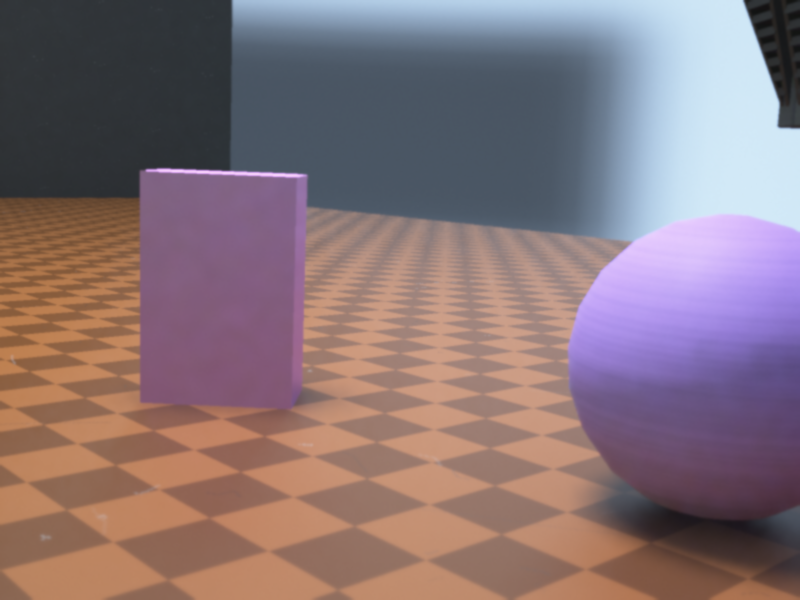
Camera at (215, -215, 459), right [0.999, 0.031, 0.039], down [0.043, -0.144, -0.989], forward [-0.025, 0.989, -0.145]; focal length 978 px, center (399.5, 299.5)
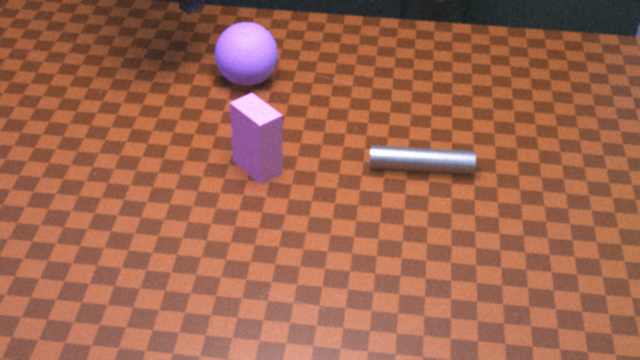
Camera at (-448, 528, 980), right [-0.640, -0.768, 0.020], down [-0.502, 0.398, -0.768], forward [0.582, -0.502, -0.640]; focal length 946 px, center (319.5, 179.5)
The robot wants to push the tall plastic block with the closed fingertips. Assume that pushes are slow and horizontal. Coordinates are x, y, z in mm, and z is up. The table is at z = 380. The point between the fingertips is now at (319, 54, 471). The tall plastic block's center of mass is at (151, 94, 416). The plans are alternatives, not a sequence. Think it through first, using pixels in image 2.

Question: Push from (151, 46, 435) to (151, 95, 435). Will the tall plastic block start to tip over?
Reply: Center of mass: (256, 138)
Path: (295, 105) to (255, 123)
The push is 55 mm up, and the edge of the base is 13 mm past the center of mass.
Tipping takes table friction over about 0.2, and most tables have more.
Answer: Yes.

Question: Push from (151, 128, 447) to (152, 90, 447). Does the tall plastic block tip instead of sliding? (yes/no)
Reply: Center of mass: (256, 138)
Path: (227, 126) to (259, 111)
The push is 67 mm up, and the edge of the base is 13 mm past the center of mass.
Tipping takes table friction over about 0.2, and most tables have more.
Answer: yes
